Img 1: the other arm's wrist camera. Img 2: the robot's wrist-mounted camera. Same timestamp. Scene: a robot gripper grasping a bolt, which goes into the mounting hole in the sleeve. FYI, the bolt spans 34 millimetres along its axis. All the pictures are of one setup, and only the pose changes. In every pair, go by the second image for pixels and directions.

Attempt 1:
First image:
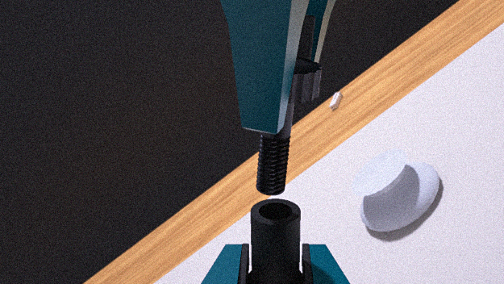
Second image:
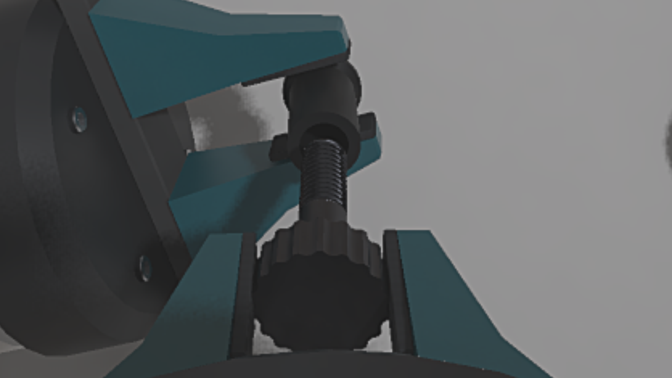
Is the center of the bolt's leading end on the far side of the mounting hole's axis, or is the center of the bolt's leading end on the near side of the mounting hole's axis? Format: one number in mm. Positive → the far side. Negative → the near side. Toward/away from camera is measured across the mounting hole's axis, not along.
-1

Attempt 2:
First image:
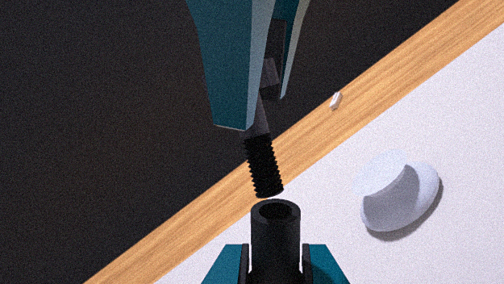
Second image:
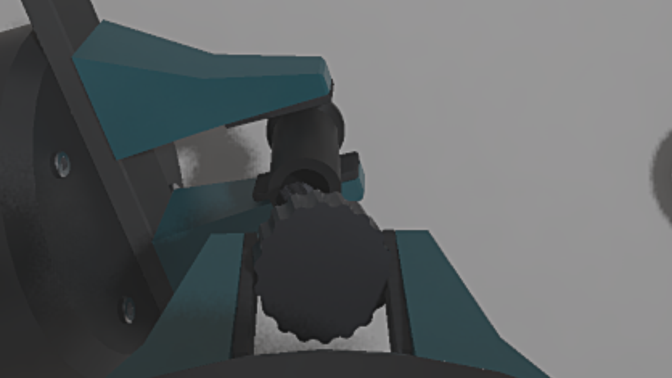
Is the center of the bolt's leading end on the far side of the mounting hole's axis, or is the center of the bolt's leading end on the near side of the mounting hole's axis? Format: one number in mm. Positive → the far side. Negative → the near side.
-1
